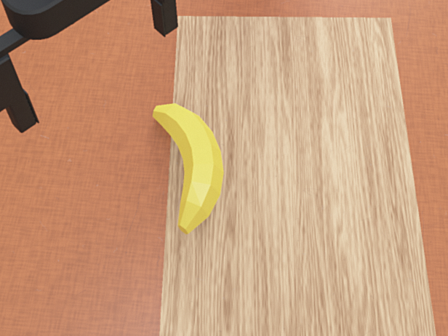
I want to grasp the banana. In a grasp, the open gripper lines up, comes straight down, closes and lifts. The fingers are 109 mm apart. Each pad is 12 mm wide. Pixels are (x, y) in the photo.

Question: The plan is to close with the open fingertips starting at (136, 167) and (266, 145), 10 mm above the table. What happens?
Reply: It's held firmly, and lifts cleanly.
